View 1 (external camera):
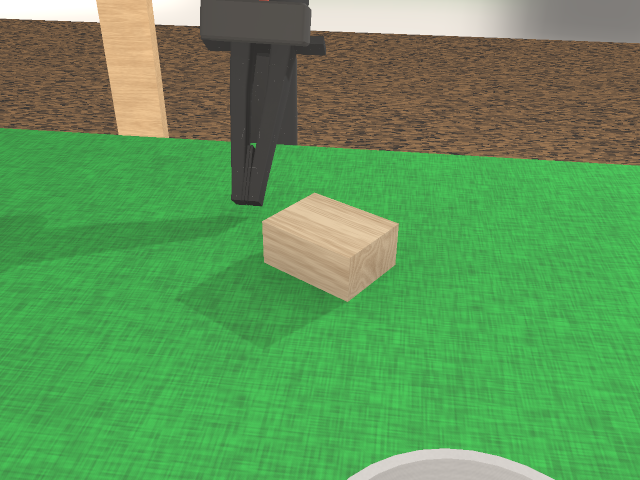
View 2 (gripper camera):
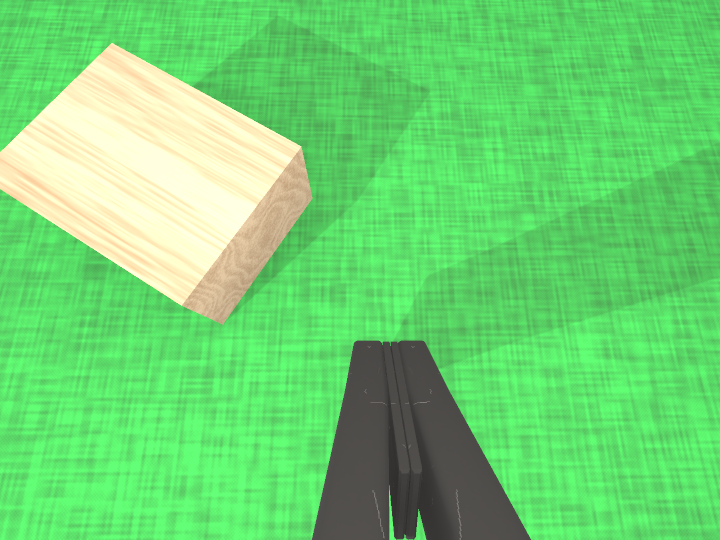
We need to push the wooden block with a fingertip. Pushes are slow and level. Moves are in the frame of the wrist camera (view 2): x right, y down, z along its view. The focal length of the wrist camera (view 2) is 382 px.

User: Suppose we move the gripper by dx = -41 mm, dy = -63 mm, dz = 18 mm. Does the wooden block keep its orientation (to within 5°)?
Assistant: No

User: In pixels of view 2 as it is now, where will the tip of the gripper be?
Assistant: (255, 155)

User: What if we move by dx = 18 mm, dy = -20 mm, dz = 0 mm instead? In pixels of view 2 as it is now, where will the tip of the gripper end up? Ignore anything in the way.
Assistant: (453, 296)
